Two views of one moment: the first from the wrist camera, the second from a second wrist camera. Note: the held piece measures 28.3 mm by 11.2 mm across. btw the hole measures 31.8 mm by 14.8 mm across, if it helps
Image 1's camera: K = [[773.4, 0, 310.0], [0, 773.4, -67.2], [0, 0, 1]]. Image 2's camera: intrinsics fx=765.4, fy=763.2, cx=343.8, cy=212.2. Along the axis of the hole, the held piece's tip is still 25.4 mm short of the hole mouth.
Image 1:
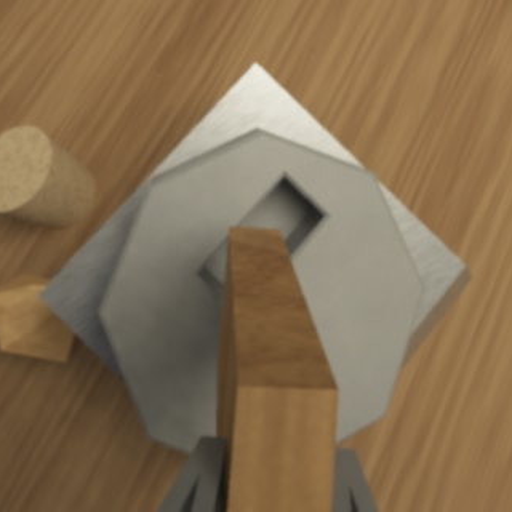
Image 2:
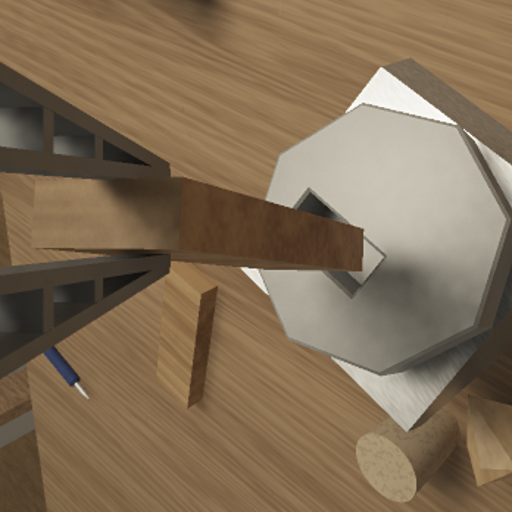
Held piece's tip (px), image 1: [248, 295]
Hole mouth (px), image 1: [262, 245]
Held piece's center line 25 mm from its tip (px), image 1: [253, 333]
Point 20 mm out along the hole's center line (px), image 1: [269, 261]
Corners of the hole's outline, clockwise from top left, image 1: [284, 176], [325, 216], [239, 317], [197, 275]
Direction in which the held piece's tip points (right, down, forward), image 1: [-0.11, 0.17, 0.98]
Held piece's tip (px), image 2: [313, 249]
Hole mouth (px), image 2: [329, 241]
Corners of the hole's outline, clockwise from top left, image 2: [308, 191], [382, 256], [351, 294], [280, 228]
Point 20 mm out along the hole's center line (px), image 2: [302, 234]
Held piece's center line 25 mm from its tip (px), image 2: [273, 242]
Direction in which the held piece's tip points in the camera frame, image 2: [0.34, 0.11, 0.93]
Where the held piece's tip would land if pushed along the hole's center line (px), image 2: [347, 257]
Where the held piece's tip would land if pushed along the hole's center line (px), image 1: [242, 269]

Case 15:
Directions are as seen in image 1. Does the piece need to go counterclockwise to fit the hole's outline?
No

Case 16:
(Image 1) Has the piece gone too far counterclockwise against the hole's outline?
Yes

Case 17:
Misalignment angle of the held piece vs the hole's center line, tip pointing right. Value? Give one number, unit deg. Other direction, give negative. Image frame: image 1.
1.6

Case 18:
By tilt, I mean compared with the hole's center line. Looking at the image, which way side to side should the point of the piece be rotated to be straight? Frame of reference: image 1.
Left

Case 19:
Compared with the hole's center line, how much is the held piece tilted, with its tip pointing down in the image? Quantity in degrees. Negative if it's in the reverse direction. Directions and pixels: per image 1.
-1.8

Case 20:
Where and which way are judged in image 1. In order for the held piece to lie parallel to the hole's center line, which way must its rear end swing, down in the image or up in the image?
Up

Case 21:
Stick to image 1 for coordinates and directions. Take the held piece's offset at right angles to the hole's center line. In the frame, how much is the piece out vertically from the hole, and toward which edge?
5.7 mm, toward the bottom edge

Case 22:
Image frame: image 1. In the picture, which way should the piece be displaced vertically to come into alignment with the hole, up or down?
Up

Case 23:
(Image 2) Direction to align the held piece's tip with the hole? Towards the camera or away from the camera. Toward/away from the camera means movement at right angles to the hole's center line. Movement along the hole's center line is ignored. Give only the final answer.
Away

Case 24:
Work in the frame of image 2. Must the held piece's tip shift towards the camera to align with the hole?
No
